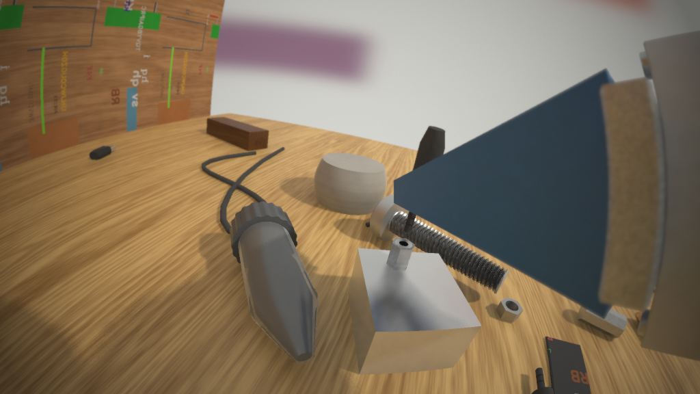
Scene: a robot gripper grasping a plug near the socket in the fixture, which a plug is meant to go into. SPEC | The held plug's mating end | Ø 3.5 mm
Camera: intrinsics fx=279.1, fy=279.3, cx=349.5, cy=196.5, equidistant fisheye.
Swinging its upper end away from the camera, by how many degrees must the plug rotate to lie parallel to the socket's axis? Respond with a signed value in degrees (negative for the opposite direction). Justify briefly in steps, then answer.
Bottom at (406, 231)
30 mm back along its center line: (425, 170)
If it were straight, that would be at (424, 167)
The difference has a component of 1.7 px toward the camera
At about 0.57 px/mm, that's 1.7 / 0.57 = 3.0 mm
Its upper end leans asin(3.0 / 30) = 6° that way, so its bottom points away from the camera
Answer: 6

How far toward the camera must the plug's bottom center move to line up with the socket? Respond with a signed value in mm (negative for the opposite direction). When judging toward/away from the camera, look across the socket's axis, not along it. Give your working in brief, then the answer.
Bottom at (406, 231), socket at (403, 243)
Gap along the axis ≈ 0.3 mm
Pushed straight in, it lands at (406, 232)
Its miss has a component of 11.8 px away from the camera
Scale that way ≈ 1.09 px/mm
Offset = 11.8 / 1.09 = 10.8 mm
Answer: 10.8

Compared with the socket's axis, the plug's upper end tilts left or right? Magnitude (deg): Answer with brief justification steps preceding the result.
Bottom at (406, 231)
30 mm back along its center line: (425, 170)
If it were straight, that would be at (424, 167)
The difference has a component of 1.7 px right
At about 2.46 px/mm, that's 1.7 / 2.46 = 0.7 mm
Its upper end leans asin(0.7 / 30) = 1° that way, so its bottom points left
Answer: Right, 1°

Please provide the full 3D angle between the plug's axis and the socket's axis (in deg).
6°
